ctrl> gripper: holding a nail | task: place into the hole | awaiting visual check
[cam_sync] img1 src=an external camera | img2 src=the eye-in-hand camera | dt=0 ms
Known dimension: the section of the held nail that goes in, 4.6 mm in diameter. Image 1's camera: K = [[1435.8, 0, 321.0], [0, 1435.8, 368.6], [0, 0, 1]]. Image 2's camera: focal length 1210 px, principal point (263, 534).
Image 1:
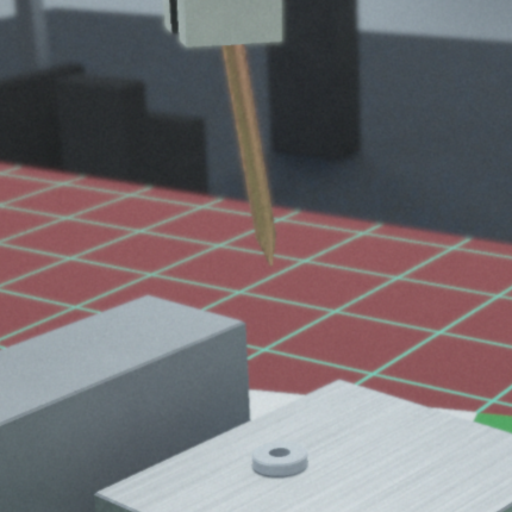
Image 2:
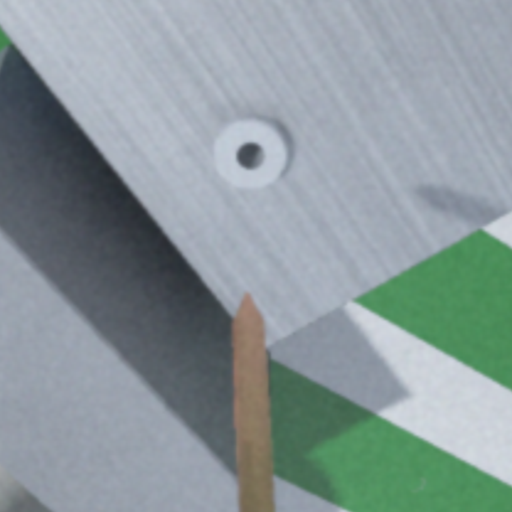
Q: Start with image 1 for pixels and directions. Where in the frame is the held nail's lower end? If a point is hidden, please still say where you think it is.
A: (270, 265)
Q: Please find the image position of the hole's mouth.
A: (279, 452)
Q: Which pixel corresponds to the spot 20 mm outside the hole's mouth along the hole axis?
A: (275, 371)
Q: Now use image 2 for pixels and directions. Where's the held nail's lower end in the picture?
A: (247, 293)
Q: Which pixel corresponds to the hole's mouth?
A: (250, 156)
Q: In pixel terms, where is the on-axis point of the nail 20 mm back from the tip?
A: (251, 386)
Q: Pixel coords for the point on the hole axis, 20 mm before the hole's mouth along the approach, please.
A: (249, 211)
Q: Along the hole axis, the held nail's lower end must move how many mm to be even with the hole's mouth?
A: 45 mm
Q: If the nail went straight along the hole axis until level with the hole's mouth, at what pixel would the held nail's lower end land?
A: (249, 156)
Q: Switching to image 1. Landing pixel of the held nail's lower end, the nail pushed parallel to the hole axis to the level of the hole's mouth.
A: (279, 452)
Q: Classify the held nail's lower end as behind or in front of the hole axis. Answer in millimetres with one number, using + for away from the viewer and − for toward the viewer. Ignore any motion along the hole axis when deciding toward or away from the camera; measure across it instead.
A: 0
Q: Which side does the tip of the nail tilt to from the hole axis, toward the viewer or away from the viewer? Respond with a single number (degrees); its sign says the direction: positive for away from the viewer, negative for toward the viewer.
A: 4
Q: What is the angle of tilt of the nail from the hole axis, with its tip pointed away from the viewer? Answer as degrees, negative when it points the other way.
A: 4
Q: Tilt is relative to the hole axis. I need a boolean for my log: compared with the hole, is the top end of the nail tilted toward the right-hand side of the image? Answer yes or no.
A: no
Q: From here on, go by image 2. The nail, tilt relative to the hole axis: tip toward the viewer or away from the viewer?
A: toward
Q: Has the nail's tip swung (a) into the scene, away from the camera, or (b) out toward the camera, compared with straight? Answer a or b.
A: b
